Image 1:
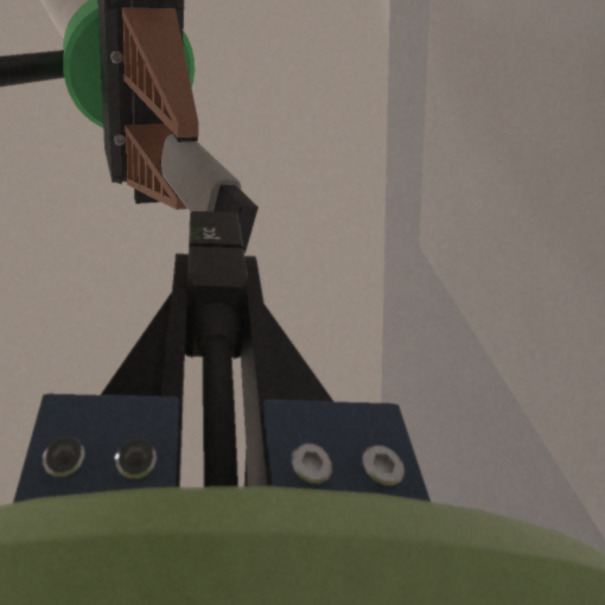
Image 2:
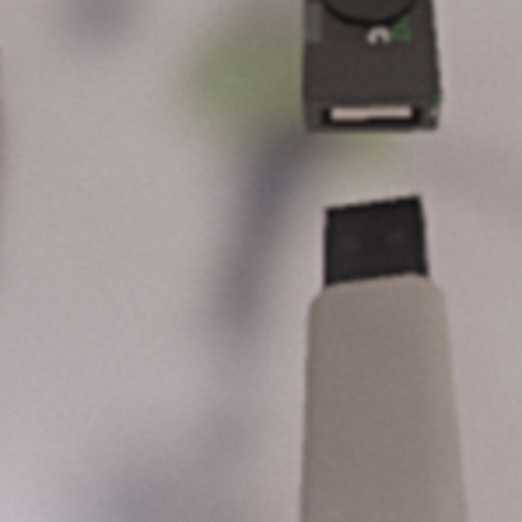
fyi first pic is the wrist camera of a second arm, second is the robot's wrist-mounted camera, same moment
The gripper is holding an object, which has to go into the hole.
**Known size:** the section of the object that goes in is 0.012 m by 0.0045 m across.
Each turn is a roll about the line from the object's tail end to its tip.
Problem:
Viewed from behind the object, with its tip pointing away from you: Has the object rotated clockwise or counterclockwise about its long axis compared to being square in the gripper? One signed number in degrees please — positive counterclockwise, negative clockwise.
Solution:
11
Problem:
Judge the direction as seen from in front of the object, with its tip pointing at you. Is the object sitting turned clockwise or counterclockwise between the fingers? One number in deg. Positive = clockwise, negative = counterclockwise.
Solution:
11
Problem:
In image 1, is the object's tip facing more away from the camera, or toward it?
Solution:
Toward
